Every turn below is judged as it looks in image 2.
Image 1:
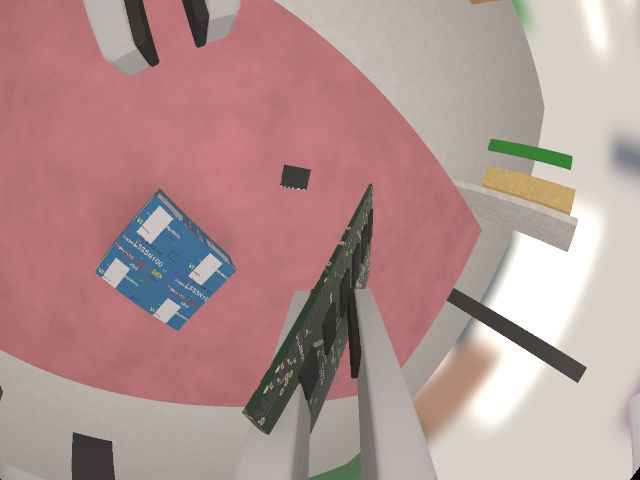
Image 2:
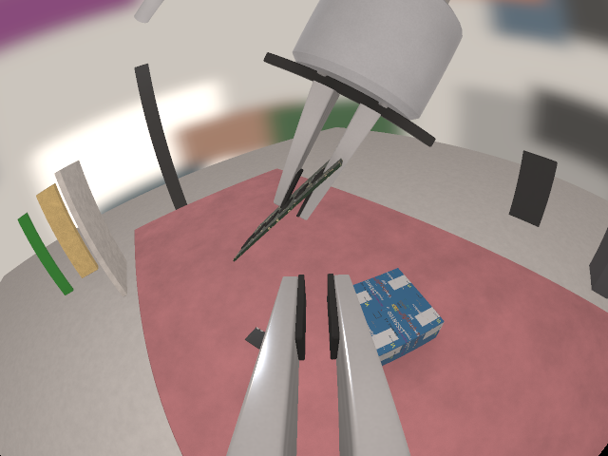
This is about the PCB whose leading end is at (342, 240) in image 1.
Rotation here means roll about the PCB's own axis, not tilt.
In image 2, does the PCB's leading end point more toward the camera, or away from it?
toward

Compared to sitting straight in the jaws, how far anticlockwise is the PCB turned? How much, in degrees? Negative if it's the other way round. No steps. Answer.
-19

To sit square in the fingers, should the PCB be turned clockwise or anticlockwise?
anticlockwise
